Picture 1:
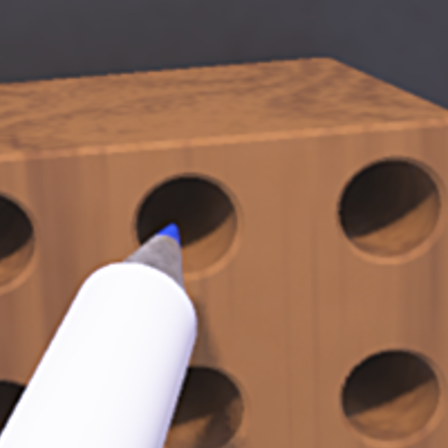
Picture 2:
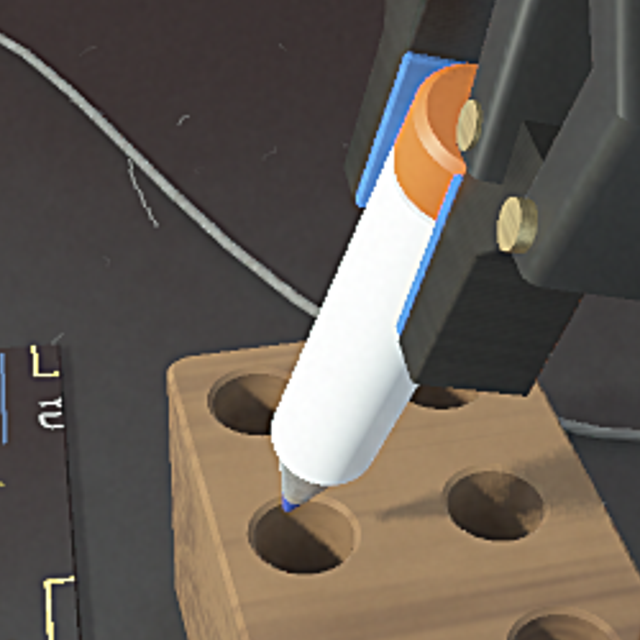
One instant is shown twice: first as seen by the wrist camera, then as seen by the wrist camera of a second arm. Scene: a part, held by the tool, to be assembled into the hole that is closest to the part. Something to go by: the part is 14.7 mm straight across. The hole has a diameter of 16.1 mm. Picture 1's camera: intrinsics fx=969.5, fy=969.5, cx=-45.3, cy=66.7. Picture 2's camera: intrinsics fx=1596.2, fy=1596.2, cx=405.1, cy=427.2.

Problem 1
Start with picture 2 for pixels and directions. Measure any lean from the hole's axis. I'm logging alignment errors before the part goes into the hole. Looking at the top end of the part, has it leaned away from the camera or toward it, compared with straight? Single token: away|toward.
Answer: toward
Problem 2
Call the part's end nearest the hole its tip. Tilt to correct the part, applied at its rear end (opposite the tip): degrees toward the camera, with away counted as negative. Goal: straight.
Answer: -21°
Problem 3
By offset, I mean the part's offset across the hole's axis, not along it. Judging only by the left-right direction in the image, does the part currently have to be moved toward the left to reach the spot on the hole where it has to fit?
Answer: No
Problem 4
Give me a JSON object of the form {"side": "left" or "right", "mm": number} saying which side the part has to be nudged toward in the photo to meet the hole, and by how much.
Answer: {"side": "right", "mm": 2.7}
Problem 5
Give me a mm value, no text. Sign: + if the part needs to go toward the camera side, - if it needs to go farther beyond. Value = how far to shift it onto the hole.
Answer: -5.6
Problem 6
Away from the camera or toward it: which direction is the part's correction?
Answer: Away from the camera.
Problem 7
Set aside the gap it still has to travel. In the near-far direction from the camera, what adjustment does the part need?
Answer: Move it farther from the camera.
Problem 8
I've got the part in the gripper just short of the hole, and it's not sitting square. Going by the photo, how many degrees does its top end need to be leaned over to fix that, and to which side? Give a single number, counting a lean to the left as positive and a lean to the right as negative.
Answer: 11°
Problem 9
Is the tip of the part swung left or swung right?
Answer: It's swung left.
